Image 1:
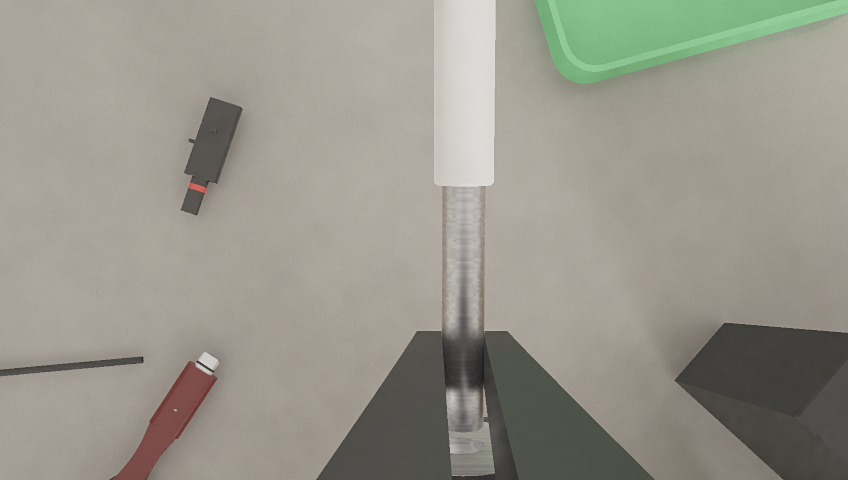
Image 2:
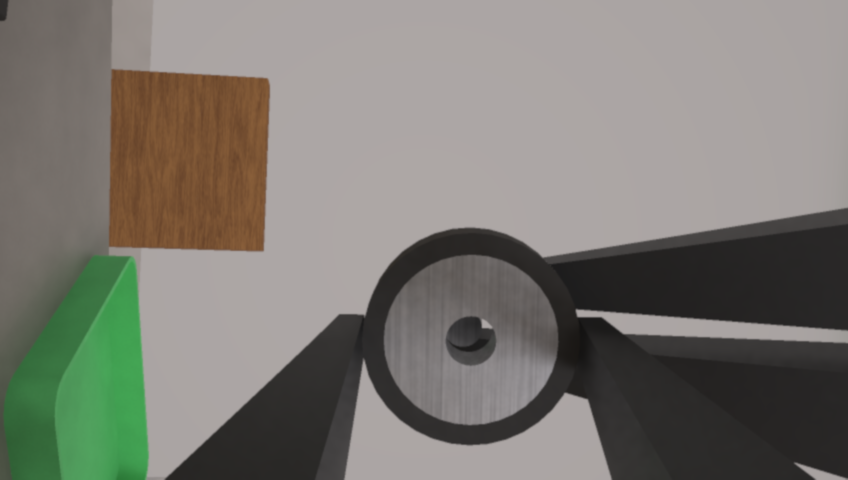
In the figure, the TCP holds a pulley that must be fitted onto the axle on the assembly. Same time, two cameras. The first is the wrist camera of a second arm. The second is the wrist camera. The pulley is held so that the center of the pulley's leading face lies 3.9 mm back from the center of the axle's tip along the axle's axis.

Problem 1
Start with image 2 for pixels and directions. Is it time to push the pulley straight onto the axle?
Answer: Not yet. Swing the pulley's back end 3° to the left, pivoting on its leading end. Shift the pulley 0.1 cm to the left and 0.1 cm toward the bottom of the picture. Then guide it straight on.
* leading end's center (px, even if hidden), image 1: (459, 445)
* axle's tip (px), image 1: (462, 424)
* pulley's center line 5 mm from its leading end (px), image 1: (459, 468)
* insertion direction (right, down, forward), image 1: [0.00, -0.99, -0.12]
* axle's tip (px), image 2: (462, 327)
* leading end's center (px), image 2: (468, 328)
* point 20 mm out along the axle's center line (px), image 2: (460, 350)
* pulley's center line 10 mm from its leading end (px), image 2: (470, 340)
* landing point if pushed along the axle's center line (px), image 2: (469, 324)
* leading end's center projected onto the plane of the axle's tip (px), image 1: (459, 427)
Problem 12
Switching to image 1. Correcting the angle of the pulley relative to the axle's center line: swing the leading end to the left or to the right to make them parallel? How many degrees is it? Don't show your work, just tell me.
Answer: right, 1°
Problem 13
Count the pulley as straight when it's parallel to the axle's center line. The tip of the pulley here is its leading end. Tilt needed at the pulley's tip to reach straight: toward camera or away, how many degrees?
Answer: Toward, 3°
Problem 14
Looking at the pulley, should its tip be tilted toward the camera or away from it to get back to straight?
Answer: toward
